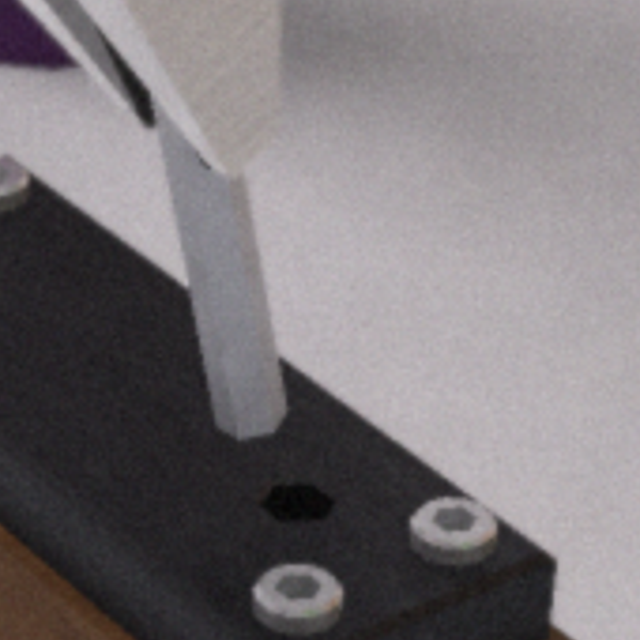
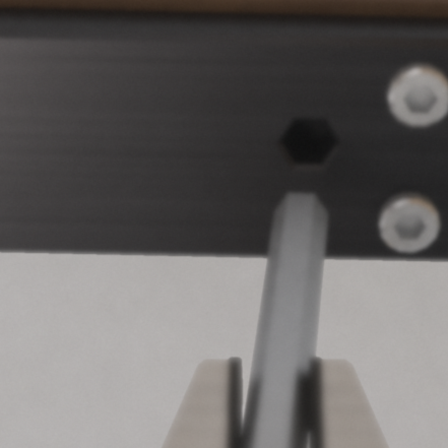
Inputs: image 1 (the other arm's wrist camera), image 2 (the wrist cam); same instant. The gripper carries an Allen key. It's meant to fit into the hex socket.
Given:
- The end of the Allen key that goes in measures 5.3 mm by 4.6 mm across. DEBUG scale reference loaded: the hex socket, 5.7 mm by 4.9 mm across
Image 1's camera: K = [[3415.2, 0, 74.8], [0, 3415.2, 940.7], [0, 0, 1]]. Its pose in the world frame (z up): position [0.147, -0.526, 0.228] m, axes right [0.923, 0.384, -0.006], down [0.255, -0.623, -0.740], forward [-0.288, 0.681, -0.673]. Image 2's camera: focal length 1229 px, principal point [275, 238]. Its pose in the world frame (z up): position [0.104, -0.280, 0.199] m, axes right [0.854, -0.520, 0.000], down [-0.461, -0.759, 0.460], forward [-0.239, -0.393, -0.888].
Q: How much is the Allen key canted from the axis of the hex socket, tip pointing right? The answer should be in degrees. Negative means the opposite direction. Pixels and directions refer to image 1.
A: 10

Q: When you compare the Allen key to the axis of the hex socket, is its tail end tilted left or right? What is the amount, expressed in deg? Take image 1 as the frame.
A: Left, 10°

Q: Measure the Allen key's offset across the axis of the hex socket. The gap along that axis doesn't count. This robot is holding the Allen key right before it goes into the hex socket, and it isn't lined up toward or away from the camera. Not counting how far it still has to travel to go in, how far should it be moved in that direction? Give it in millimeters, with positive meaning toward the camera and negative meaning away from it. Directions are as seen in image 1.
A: -2 mm

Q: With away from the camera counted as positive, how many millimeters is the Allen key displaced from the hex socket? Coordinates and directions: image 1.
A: -2 mm

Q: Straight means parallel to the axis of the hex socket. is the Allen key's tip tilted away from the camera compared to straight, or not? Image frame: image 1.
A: yes

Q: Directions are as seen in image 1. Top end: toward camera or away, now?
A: toward

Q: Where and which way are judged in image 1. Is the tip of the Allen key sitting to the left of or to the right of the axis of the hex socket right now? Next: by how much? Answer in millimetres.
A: Left, 4 mm
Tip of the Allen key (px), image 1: [252, 421]
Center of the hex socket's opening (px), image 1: [297, 497]
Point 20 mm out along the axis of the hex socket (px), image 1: [308, 264]
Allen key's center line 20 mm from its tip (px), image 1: [208, 186]
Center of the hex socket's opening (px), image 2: [309, 144]
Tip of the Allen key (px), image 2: [301, 210]
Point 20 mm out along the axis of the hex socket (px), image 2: [314, 232]
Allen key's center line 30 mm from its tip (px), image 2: [275, 427]
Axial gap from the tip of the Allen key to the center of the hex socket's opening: 8 mm
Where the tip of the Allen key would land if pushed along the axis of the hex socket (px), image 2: [300, 178]
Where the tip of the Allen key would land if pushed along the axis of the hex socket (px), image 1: [249, 509]

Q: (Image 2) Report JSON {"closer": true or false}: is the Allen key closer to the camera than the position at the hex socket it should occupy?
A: {"closer": false}

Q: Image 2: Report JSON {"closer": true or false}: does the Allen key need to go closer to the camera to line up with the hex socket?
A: {"closer": true}
